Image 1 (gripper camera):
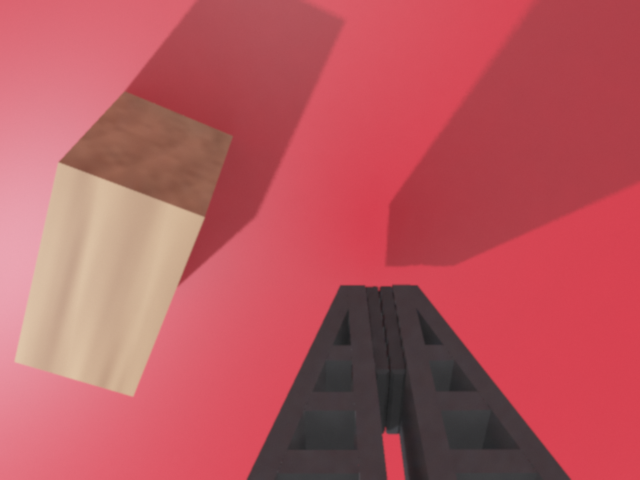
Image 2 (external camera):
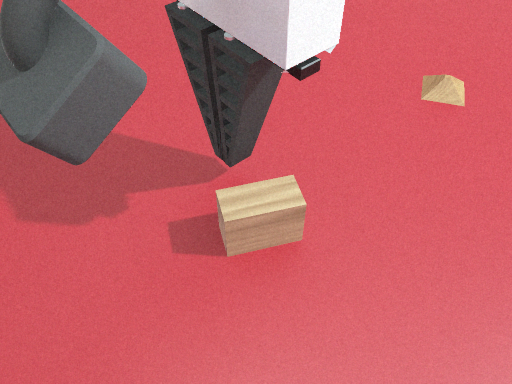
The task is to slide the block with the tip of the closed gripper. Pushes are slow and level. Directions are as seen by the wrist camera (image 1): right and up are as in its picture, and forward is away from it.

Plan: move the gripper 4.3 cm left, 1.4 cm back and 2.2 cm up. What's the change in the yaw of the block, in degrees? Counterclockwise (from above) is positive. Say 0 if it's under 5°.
25
